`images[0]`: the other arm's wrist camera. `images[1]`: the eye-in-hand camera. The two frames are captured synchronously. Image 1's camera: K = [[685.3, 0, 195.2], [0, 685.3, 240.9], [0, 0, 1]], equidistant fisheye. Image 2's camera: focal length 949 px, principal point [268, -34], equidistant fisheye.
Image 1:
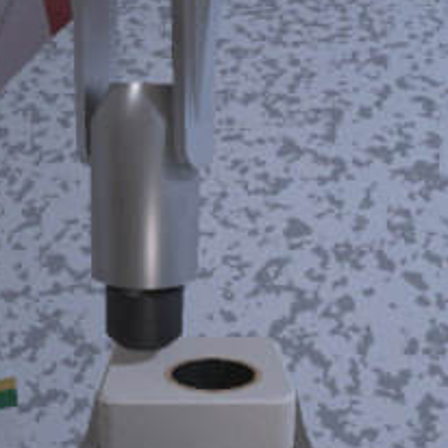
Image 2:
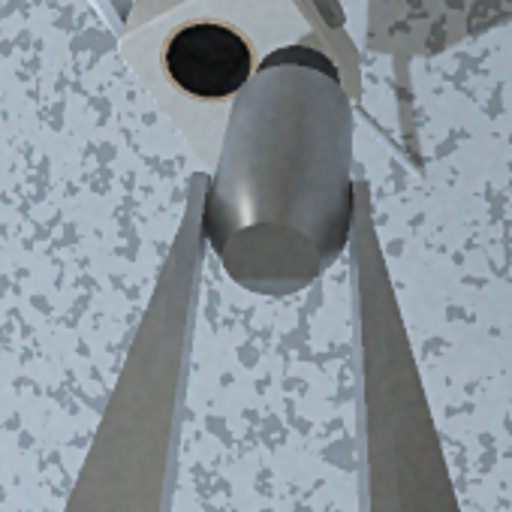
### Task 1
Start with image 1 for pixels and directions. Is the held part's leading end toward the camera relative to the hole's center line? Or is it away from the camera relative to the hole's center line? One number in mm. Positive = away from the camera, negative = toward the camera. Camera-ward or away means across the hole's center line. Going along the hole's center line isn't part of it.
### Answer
9.8
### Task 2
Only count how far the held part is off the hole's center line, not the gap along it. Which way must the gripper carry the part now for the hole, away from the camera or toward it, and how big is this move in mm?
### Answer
Toward the camera, 9.8 mm.
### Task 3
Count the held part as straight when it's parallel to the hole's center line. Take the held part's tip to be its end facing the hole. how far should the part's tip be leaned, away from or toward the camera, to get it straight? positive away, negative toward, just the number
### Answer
-2°
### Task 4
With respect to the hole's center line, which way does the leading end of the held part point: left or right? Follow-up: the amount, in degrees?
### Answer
left, 1°
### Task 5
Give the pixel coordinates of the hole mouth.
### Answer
[213, 373]
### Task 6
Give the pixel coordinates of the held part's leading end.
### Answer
[144, 341]
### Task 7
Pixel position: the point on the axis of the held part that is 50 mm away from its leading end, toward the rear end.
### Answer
[146, 84]
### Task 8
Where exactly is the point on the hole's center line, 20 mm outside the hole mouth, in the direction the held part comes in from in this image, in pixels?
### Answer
[214, 269]
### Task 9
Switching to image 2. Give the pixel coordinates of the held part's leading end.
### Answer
[298, 76]
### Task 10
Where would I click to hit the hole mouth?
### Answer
[208, 61]
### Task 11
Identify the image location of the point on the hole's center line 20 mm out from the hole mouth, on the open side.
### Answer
[194, 121]
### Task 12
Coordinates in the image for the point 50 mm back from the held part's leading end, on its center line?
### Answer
[271, 259]
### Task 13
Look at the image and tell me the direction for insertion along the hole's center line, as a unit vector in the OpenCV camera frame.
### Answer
[0.06, -0.41, 0.91]
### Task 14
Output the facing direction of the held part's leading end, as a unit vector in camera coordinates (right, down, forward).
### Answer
[0.10, -0.40, 0.91]
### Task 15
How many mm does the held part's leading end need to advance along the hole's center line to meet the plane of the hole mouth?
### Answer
3.1 mm
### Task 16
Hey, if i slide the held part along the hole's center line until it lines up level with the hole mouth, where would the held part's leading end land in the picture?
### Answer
[298, 68]
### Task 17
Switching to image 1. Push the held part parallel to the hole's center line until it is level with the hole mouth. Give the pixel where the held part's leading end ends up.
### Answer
[144, 356]
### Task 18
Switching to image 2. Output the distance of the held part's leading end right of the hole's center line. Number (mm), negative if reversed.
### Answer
16.4
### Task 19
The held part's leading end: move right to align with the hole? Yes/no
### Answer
no
